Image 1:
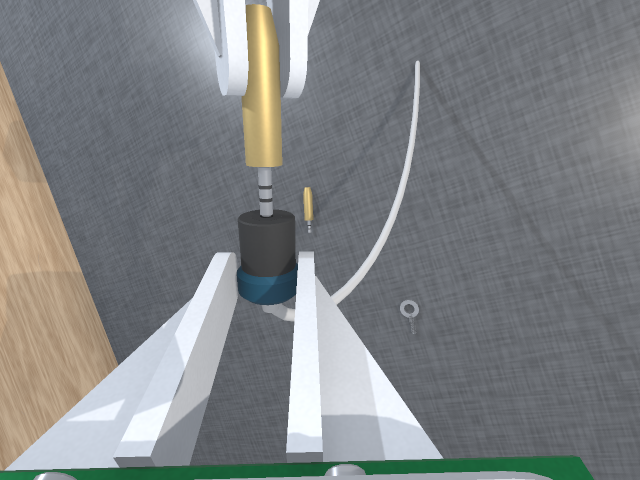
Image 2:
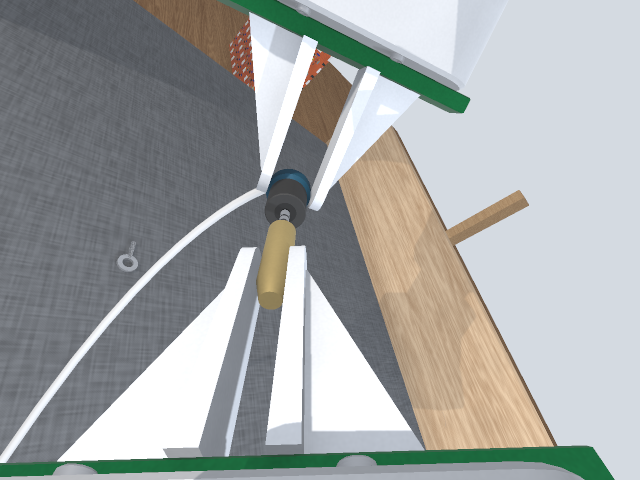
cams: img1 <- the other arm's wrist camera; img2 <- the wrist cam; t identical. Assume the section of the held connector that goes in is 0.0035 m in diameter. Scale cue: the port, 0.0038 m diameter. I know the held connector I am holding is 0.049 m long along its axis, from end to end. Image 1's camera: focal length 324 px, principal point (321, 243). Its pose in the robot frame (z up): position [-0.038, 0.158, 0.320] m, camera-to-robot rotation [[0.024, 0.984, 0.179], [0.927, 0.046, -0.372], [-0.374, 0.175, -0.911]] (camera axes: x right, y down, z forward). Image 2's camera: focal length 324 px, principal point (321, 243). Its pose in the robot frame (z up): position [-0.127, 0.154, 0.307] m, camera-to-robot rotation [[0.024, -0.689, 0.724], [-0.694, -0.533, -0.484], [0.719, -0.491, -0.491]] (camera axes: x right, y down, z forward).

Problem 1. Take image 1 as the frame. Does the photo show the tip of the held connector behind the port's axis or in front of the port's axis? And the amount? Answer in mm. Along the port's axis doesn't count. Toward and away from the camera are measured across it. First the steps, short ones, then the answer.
Image 1: leading end at (266, 215), port at (266, 216)
Image 2: leading end at (285, 213), port at (285, 212)
Let g be the gap along the axis, d the offset away from image 1's camera, and s the offset to the right in image 1
s ≈ 0.0 mm
In image 1 it looks 0.1 mm out along the axis: 0.96 g + 0.28 d = 0.1
In image 2 it looks 0.1 mm out along the axis: 0.47 g + 0.88 d - 0.04 s = 0.1
Solving: g = 0.1 mm, d = 0.1 mm
Final answer: behind, 0.1 mm
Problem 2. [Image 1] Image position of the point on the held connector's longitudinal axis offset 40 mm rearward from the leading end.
(259, 51)
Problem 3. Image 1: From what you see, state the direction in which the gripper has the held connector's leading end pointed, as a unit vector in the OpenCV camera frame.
[-0.02, 0.93, 0.36]
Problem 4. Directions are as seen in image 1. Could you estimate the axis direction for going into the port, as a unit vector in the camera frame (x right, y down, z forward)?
[-0.02, 0.93, 0.36]
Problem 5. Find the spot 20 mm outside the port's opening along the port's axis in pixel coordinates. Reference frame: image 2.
(280, 240)
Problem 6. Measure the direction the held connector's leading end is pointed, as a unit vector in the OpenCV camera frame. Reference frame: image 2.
[-0.02, -0.54, 0.84]
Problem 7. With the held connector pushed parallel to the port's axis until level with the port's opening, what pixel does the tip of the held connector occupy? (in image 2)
(285, 212)
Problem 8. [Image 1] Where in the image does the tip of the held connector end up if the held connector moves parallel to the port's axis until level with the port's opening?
(266, 216)
